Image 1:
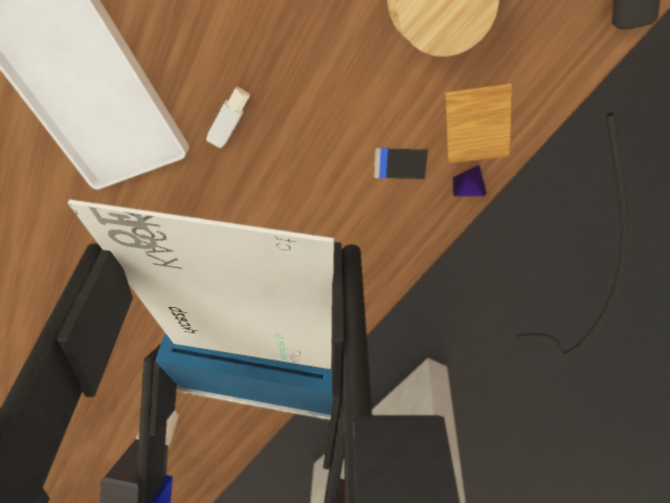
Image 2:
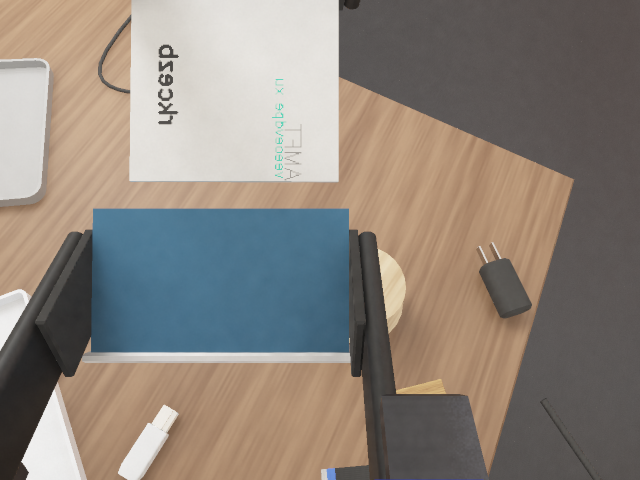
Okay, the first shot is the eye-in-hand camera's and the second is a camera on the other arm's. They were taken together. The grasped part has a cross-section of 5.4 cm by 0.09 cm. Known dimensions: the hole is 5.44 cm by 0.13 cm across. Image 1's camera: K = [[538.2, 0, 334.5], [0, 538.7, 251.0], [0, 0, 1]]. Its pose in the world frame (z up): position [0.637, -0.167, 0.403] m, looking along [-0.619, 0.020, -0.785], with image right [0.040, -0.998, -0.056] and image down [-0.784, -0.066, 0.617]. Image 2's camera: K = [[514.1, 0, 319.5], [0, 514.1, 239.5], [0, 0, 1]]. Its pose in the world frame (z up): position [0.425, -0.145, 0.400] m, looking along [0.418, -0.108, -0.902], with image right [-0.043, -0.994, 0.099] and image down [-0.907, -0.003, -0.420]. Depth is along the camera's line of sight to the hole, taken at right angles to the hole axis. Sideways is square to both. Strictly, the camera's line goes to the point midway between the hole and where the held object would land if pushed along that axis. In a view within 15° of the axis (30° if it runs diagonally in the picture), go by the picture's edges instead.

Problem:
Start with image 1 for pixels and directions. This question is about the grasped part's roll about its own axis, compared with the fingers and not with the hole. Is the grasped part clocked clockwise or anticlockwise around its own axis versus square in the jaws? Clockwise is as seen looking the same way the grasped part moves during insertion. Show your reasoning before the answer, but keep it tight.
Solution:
Across its tip, its midline runs from (178,343) to (326,367)
Square in the fingers, that would run from (175,355) to (327,355)
So it's rolled about 9° clockwise
So: Clockwise
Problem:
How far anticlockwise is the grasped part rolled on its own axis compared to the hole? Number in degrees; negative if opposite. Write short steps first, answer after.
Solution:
Across its tip, its midline runs from (178,343) to (326,367)
Matched to the hole, that would run from (178,342) to (326,368)
So it's rolled about 1° anticlockwise
So: 1
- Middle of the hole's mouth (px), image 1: (247,362)
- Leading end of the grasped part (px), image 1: (251,355)
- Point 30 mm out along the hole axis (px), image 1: (234,332)
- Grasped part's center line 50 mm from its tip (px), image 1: (228,294)
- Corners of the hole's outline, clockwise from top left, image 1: (175,347), (320,374), (320,377), (174,351)
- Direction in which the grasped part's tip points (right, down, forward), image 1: [-0.01, 0.48, 0.88]
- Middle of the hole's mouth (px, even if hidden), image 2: (224,210)
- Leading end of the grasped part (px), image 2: (234,182)
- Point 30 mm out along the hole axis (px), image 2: (225,95)
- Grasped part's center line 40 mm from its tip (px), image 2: (235,30)
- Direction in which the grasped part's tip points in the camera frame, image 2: [0.00, 1.00, -0.03]
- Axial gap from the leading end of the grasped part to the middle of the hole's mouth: 7.5 mm
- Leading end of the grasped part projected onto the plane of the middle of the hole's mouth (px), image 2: (234,210)
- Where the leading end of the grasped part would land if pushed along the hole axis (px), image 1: (254,361)
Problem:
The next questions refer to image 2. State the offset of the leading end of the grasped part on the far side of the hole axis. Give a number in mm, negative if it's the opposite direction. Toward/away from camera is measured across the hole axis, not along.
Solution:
0.3
